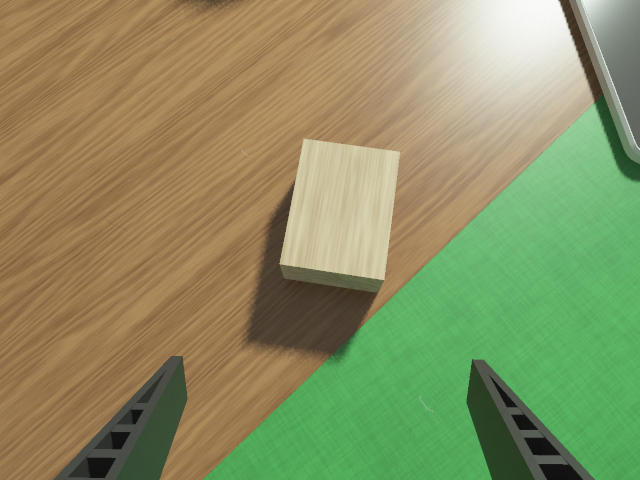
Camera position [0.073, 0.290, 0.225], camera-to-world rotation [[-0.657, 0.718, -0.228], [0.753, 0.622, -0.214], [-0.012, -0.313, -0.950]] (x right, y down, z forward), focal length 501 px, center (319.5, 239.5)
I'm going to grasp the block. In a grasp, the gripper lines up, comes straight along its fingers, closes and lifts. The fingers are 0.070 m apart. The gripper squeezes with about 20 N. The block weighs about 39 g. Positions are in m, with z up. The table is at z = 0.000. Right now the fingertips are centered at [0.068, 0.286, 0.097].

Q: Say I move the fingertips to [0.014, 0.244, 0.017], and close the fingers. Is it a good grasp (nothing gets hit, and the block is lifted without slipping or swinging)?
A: Yes.

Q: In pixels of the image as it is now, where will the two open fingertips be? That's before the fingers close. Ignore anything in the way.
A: [256, 227] and [415, 228]

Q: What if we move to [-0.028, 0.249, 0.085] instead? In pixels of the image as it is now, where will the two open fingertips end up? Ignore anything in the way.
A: [327, 77] and [540, 78]
